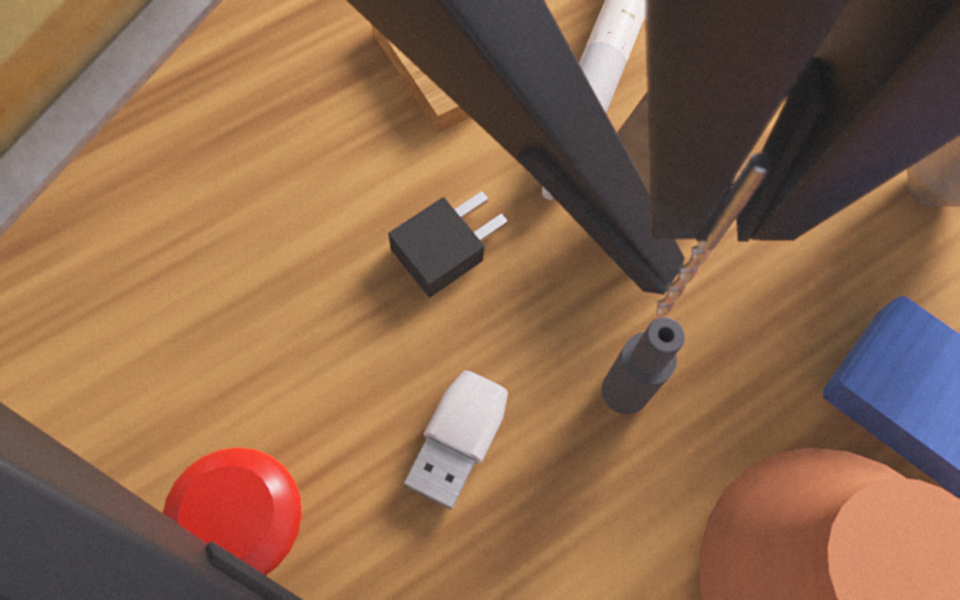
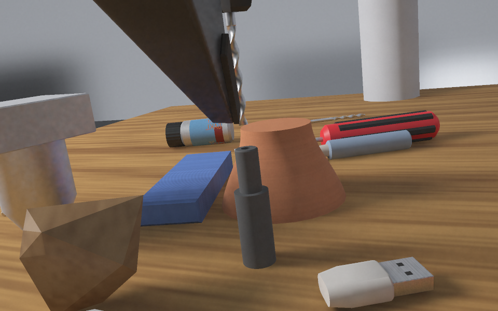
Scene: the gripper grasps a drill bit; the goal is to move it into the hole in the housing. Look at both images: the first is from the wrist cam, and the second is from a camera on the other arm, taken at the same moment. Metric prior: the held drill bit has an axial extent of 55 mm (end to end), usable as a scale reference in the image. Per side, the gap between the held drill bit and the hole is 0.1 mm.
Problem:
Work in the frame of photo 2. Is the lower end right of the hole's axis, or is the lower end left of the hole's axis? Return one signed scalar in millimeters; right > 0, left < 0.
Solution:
0.1
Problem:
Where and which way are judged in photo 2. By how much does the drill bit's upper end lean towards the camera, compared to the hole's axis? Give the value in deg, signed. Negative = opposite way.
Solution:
-0.4
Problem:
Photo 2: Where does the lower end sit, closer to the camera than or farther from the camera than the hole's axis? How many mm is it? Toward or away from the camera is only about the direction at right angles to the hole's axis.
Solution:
3.6 mm closer
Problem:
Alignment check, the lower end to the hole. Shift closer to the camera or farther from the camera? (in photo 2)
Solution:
Farther
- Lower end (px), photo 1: (659, 311)
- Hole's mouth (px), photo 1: (666, 334)
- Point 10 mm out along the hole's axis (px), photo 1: (679, 317)
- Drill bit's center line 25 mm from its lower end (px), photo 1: (697, 256)
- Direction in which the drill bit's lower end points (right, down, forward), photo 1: [-0.05, 0.37, 0.93]
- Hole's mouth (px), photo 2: (246, 148)
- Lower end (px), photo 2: (243, 124)
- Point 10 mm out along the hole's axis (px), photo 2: (242, 118)
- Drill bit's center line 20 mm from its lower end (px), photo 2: (235, 60)
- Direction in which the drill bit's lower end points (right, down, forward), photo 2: [0.12, 0.97, 0.23]
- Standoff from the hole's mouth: 8.4 mm
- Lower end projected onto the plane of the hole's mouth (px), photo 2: (246, 150)
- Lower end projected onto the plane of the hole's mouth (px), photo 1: (649, 326)
